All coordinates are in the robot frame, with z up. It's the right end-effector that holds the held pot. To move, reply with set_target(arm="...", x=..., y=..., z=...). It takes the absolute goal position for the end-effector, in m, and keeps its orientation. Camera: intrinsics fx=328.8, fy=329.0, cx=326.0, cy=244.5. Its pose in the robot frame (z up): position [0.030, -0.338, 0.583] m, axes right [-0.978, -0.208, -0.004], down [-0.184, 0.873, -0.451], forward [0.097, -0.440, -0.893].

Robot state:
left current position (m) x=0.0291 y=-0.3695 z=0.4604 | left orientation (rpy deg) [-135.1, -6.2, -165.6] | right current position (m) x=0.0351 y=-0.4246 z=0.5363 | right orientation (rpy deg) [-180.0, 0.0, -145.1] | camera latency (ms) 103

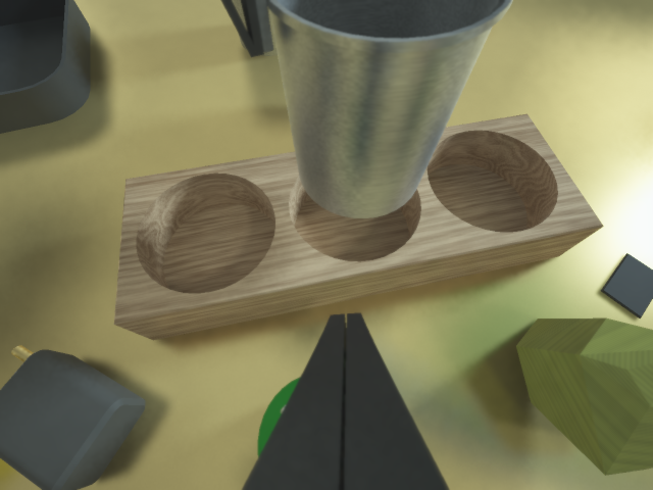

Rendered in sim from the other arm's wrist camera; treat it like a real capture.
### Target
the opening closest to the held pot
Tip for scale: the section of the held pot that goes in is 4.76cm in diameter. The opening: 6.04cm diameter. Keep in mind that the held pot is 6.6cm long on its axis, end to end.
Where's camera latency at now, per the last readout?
103 ms
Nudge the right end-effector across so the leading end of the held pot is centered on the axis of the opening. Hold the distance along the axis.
set_target(arm="right", x=0.0351, y=-0.4246, z=0.5363)
